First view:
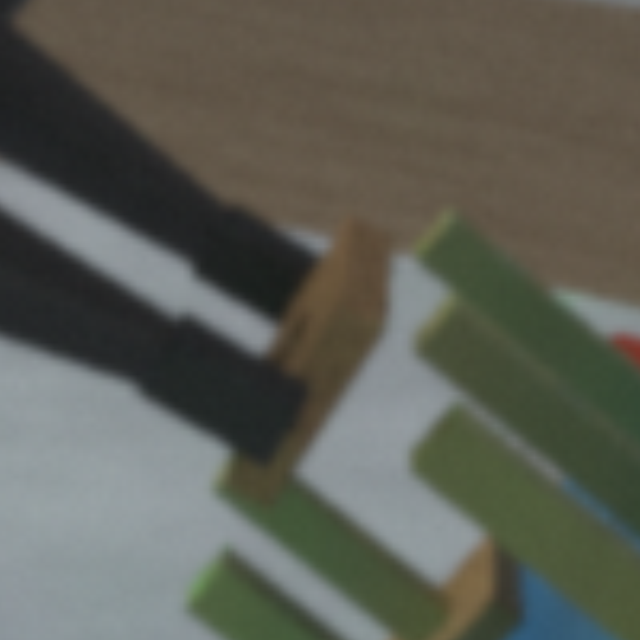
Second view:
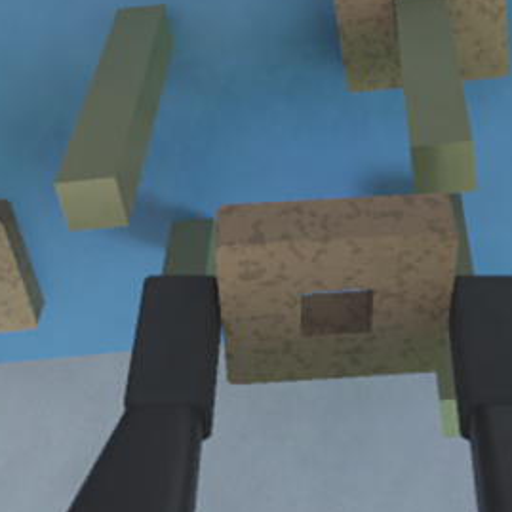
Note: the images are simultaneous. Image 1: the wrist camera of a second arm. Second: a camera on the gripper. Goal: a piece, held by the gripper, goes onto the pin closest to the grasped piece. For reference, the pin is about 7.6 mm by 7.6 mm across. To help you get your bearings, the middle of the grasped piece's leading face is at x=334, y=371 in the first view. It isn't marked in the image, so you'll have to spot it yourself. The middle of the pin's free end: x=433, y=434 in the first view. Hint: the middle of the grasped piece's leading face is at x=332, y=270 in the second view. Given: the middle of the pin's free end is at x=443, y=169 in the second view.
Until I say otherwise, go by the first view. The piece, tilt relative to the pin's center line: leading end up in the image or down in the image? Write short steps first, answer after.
Leading end at x=334, y=371
10 mm back along its center line: x=254, y=328
If it were straight, that would be at x=263, y=314
The difference has a component of 16.8 px down in the image
At about 9.19 px/mm, that's 16.8 / 9.19 = 1.8 mm
Its rear end leans asin(1.8 / 10) = 10° that way, so its leading end points up in the image
Answer: Up
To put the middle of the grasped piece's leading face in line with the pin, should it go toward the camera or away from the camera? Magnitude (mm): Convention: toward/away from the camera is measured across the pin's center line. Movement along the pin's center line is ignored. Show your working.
The first view: leading end at x=334, y=371, pin at x=433, y=434
The second view: leading end at x=332, y=270, pin at x=443, y=169
Let g be the gap along the axis, d the offset away from the first view's camera, and s the offset downward in the first view
s ≈ 1.5 mm
In the first view it looks 12.8 mm out along the axis: 0.98 g + 0.21 d = 12.8
In the second view it looks -14.3 mm across the axis (right is positive): -0.98 d + 0.21 s = -14.3
Solving: g = 9.9 mm, d = 14.9 mm
Answer: 14.9 mm toward
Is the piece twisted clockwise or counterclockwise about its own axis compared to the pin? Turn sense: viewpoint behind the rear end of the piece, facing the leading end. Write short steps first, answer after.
Across its leading end, its midline runs from x=277, y=460 to x=393, y=280
Matched to the pin, that would run from x=276, y=466 to x=393, y=275
So it's rolled about 7° clockwise
Answer: Clockwise
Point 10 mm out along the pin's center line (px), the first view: x=360, y=375
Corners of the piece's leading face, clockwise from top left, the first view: x=396, y=235, x=389, y=329, x=268, y=514, x=285, y=410
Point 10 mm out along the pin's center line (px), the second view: x=451, y=224
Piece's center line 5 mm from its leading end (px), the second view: x=336, y=307
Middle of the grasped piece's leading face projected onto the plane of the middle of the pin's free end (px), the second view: x=332, y=213
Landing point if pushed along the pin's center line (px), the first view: x=402, y=428
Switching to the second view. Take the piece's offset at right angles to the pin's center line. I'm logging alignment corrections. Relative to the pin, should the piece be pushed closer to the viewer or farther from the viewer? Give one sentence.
It should be pushed closer to the viewer.
